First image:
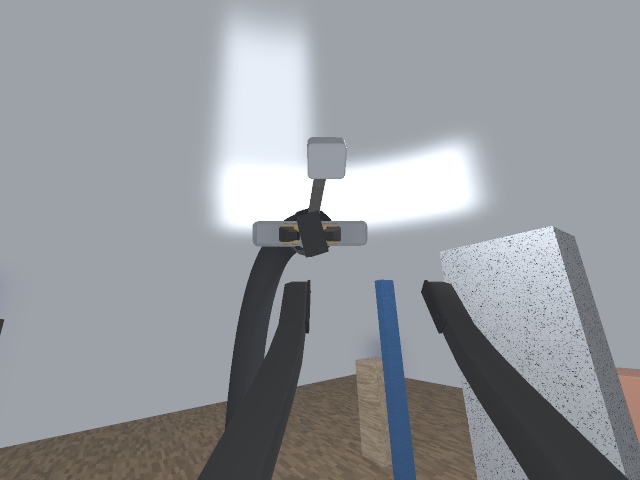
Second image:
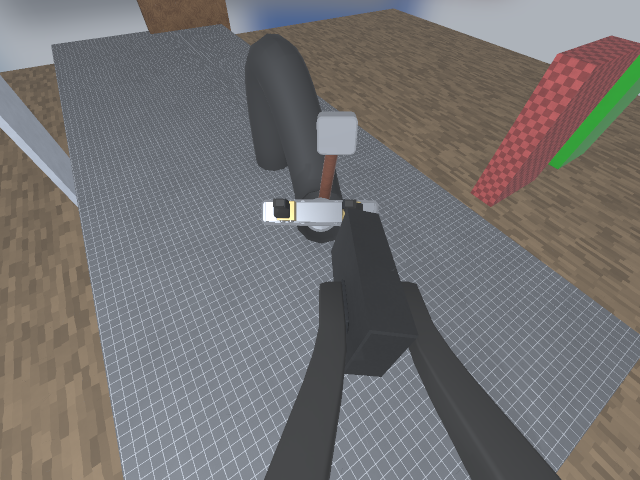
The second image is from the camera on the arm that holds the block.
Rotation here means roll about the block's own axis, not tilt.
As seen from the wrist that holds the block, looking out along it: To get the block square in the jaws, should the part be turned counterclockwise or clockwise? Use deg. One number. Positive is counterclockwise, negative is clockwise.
14

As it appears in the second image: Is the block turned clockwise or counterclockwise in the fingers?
Clockwise
